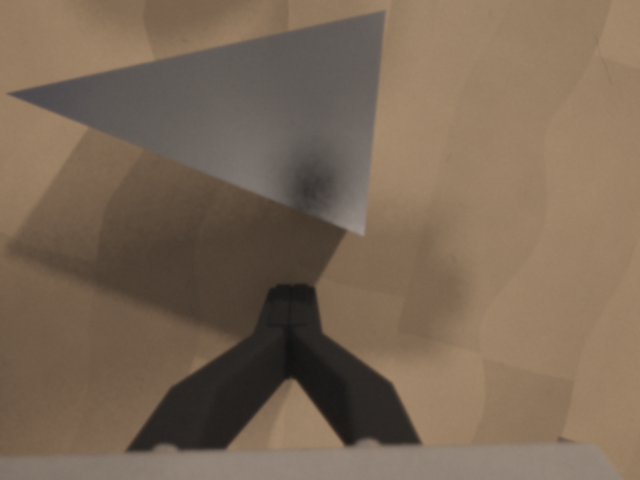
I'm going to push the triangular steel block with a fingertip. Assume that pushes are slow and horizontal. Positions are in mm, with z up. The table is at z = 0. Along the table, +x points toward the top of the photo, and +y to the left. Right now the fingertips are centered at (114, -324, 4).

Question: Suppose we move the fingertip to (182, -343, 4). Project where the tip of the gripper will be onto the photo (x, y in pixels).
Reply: (346, 118)

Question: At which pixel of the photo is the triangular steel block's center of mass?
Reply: (263, 128)

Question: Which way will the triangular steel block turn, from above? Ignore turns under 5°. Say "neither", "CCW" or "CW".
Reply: CCW
